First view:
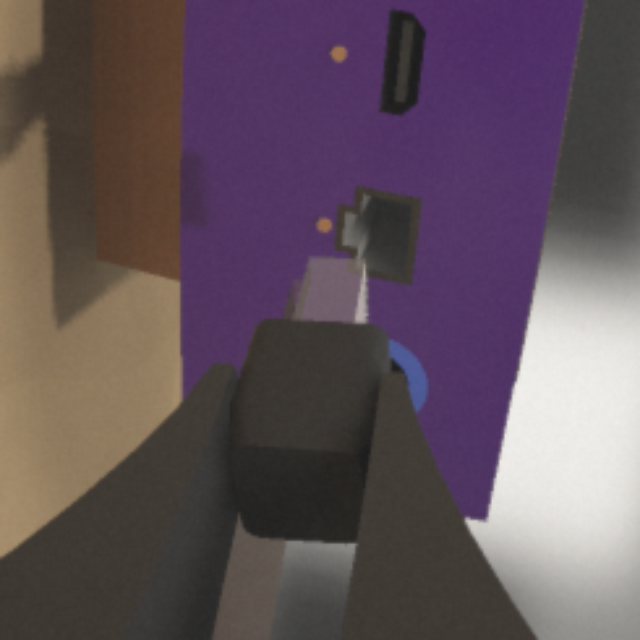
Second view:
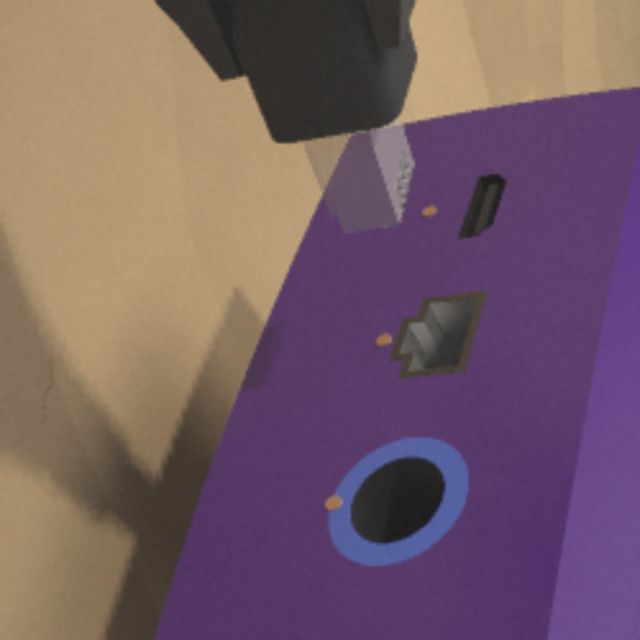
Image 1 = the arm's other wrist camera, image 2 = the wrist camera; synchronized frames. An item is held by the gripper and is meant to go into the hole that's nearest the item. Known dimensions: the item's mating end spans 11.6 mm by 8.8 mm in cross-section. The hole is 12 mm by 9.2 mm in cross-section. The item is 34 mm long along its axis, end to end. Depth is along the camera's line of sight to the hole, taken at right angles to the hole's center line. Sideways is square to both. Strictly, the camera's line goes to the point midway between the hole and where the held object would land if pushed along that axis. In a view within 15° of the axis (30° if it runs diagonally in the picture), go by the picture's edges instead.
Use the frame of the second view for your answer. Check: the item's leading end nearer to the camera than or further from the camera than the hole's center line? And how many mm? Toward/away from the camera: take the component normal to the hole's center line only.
further, 3 mm
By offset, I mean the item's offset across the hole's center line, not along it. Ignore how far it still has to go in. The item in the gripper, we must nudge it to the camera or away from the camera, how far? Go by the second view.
To the camera, 3 mm.
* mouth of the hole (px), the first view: [383, 236]
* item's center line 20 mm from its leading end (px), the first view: [318, 403]
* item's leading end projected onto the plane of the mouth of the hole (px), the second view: [442, 315]
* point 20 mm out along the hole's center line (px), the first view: [348, 316]
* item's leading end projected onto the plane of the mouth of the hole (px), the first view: [379, 214]
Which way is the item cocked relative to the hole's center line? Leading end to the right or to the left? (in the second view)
left
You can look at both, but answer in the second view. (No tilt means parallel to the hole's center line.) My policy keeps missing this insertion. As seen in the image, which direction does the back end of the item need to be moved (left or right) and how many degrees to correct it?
Left, 7.1 degrees
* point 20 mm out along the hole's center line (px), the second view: [383, 222]
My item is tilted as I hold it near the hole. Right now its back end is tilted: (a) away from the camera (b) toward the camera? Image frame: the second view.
b
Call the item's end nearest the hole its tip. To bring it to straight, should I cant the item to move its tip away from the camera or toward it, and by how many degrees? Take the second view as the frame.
Tip toward the camera, 3.9°
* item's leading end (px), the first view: [339, 297]
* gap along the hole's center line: 21 mm
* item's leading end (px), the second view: [380, 199]
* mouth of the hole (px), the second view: [443, 333]
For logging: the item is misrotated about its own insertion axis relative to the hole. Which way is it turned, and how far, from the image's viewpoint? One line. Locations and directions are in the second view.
counterclockwise 6.4 degrees
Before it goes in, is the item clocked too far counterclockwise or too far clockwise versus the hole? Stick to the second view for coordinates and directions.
counterclockwise
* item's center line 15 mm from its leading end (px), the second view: [346, 98]
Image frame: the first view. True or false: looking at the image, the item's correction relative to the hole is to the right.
True
